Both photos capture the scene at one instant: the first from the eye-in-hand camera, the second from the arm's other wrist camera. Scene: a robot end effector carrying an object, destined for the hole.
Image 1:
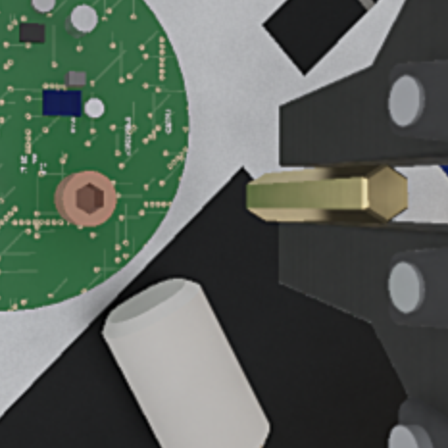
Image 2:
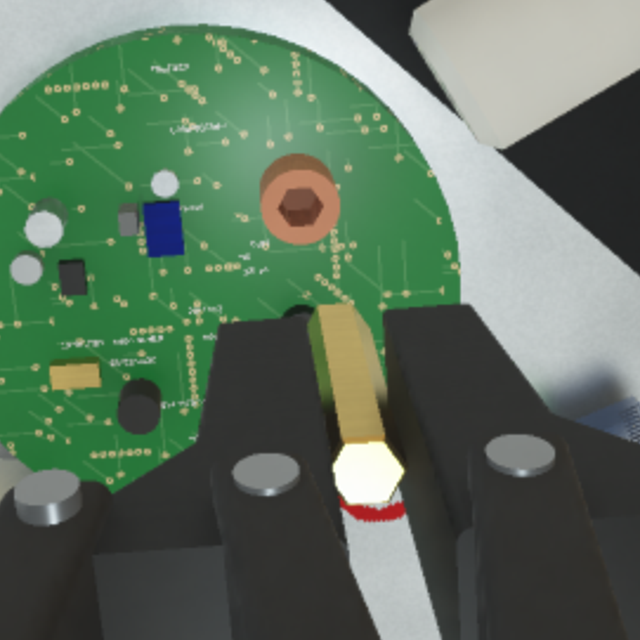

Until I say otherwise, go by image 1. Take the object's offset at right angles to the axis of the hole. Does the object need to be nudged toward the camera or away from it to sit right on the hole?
Toward it
